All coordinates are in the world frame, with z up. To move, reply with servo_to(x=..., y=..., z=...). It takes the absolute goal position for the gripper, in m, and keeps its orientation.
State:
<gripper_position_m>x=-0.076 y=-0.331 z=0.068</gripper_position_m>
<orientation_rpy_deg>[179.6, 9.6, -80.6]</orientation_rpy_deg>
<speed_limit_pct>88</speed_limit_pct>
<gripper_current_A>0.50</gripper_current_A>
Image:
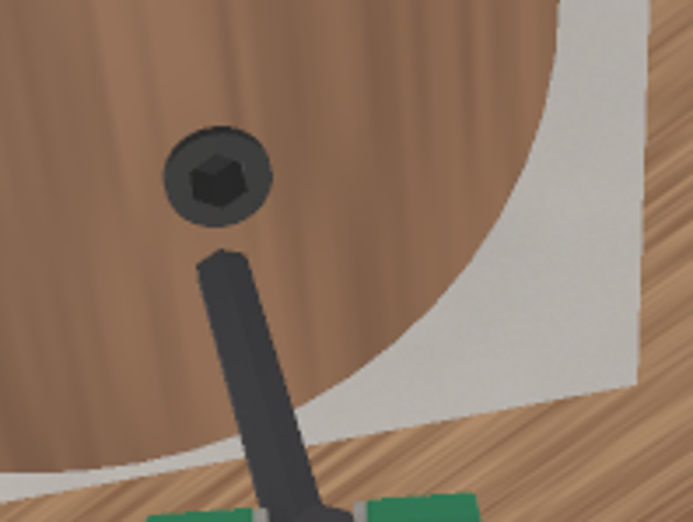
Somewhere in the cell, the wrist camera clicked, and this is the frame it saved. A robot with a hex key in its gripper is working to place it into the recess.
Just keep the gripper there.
servo_to(x=-0.076, y=-0.331, z=0.068)
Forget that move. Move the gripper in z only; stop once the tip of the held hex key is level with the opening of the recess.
servo_to(x=-0.076, y=-0.331, z=0.059)
